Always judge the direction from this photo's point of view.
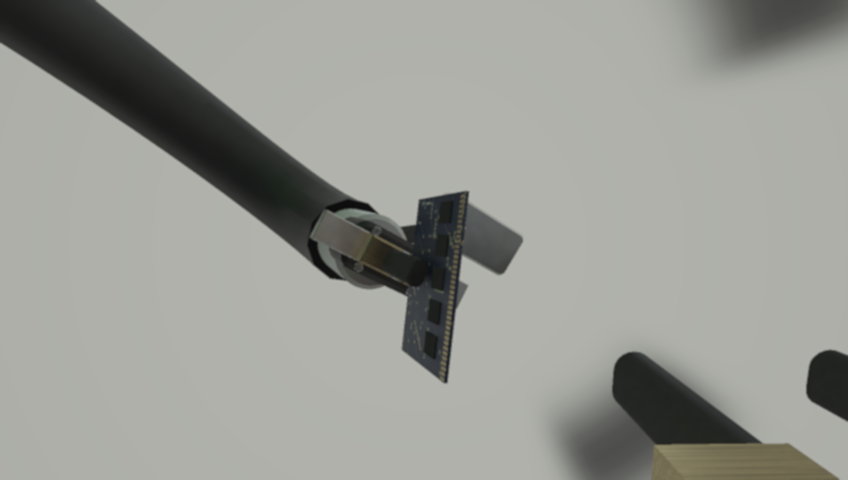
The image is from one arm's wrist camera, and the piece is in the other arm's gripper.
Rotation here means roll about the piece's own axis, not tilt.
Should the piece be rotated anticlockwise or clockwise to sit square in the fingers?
Clockwise
